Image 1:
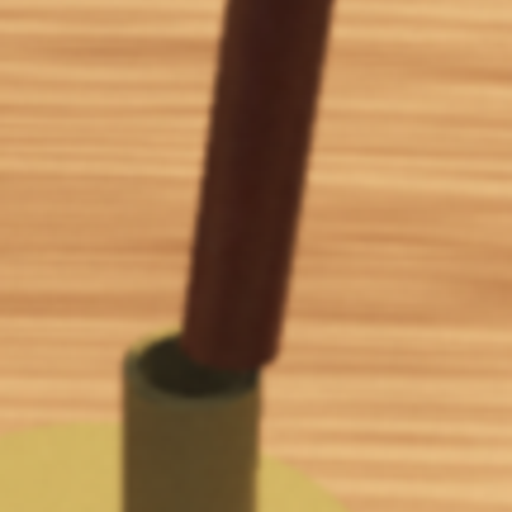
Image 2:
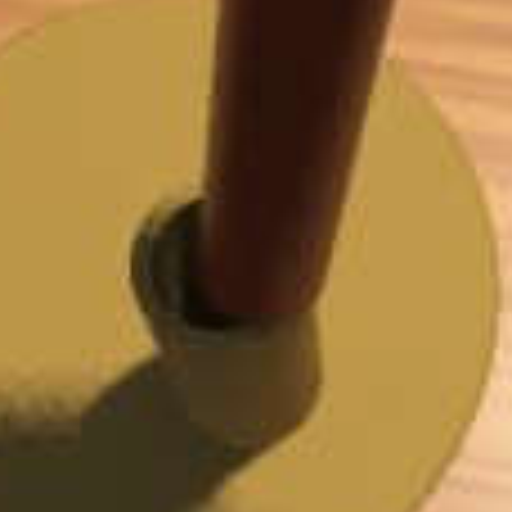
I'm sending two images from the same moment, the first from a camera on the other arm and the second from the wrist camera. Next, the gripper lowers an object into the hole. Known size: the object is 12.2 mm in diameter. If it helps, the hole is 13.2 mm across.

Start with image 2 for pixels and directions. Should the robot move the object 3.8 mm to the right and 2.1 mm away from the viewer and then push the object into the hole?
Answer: Not yet. That move goes the wrong way. Tilt the object's tail end 8.4 degrees to the left and 5.6 degrees toward the viewer, pivoting on its lower end. Move the object 3.8 mm to the left and 2.1 mm away from the viewer. Then slide it straight in.
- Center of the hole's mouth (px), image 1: (192, 364)
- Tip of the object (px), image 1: (229, 346)
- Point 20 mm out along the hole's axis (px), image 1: (196, 225)
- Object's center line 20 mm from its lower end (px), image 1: (251, 194)
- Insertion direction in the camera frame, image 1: [-0.05, 0.70, 0.72]
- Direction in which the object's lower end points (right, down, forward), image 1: [-0.15, 0.79, 0.60]
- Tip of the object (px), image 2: (262, 263)
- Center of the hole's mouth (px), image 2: (219, 261)
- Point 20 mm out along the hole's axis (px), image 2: (201, 193)
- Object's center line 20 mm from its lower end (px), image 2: (278, 165)
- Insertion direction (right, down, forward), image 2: [0.00, 0.39, 0.92]
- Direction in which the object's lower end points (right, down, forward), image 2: [-0.12, 0.50, 0.86]
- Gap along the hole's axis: 3.1 mm
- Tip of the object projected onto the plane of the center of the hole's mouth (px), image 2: (264, 272)
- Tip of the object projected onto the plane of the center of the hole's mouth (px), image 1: (228, 366)
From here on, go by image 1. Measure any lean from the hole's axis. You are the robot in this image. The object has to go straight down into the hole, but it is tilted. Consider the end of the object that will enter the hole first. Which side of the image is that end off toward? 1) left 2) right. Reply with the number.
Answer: 1
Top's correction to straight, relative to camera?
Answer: 8.6° toward the camera.
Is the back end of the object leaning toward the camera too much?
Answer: No
